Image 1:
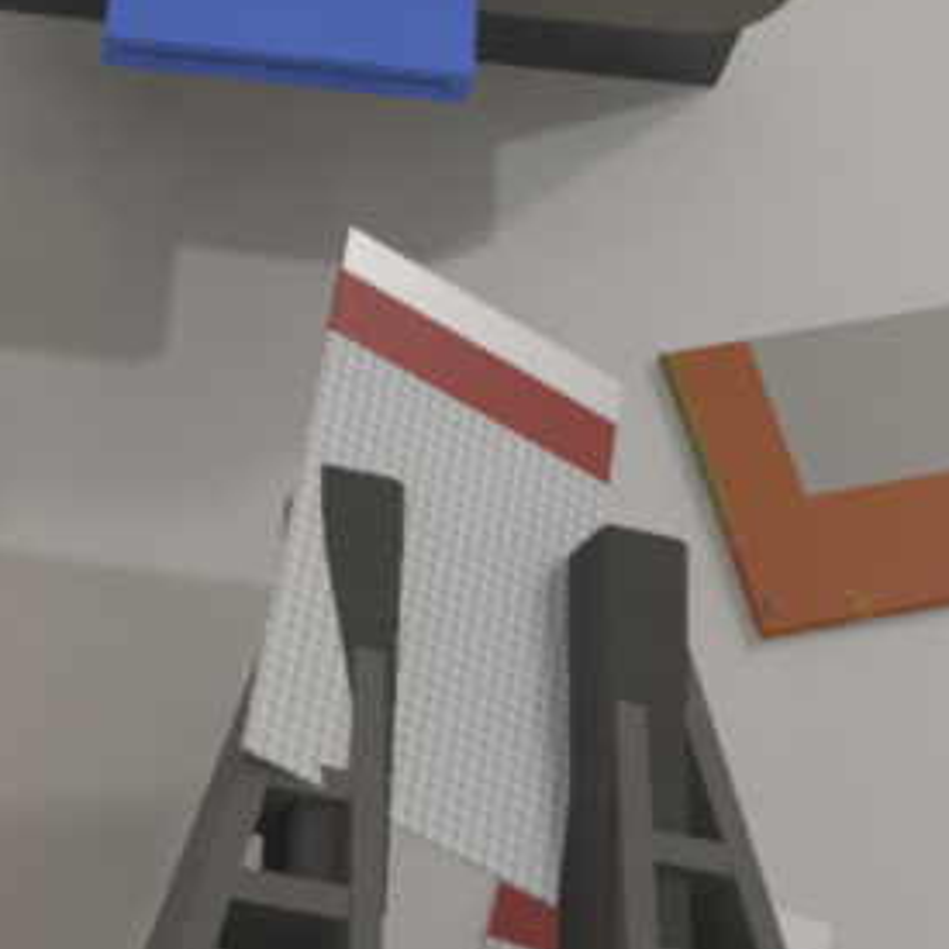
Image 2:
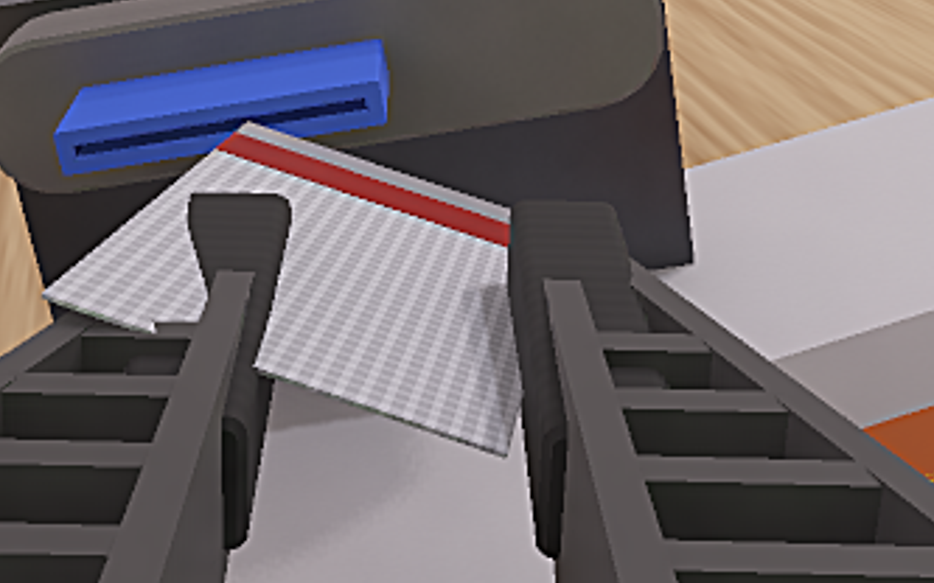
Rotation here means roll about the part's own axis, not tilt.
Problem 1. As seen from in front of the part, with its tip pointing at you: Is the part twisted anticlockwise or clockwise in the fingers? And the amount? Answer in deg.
anticlockwise, 15°
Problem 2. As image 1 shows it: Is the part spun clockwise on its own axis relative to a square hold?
yes
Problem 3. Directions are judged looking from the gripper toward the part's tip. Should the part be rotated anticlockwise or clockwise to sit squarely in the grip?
anticlockwise
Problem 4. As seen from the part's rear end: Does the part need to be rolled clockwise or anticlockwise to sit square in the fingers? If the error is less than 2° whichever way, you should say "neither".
anticlockwise
